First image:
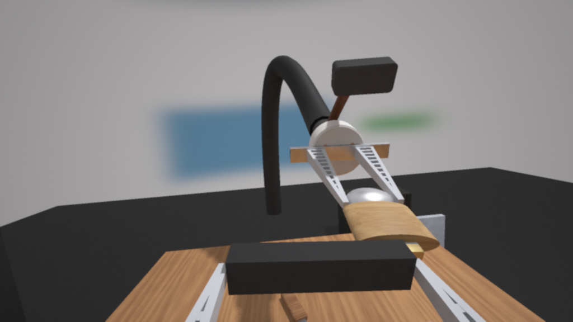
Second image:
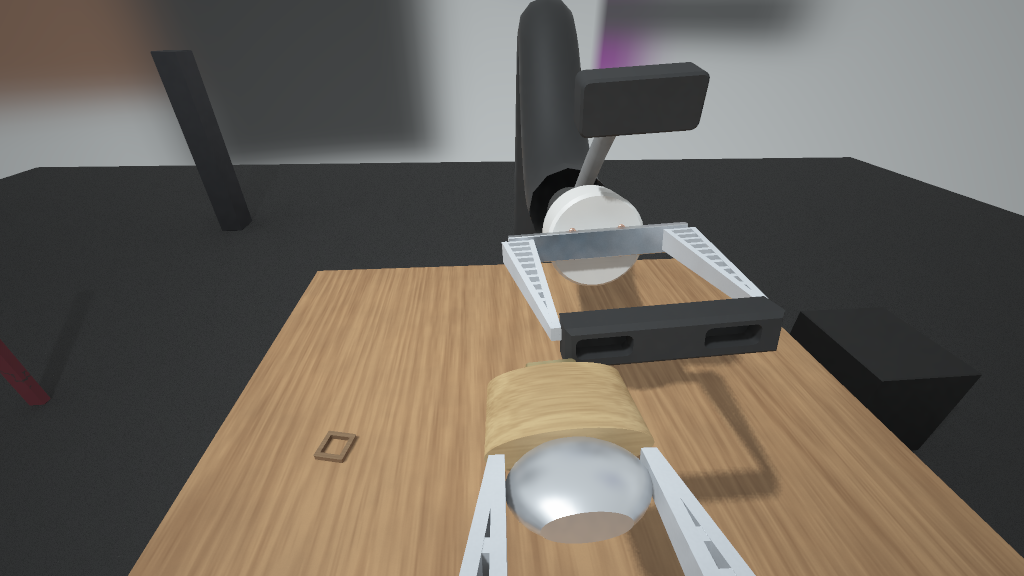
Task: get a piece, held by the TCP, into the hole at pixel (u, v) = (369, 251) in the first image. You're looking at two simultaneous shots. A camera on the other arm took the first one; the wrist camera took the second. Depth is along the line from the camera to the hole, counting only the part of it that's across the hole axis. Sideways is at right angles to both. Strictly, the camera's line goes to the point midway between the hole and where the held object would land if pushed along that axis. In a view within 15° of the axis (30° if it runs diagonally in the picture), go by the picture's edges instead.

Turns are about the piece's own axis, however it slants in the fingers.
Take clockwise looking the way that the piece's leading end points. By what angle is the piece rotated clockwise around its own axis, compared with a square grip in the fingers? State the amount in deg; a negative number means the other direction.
-4
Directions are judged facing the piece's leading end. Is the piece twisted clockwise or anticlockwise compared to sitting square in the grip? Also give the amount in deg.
4 degrees clockwise
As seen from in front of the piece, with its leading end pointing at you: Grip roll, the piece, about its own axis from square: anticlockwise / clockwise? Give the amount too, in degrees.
4 degrees clockwise
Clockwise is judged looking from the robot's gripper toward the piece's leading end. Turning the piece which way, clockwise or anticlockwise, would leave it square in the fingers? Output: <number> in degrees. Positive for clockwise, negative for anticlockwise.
4
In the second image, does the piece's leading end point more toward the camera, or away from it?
away
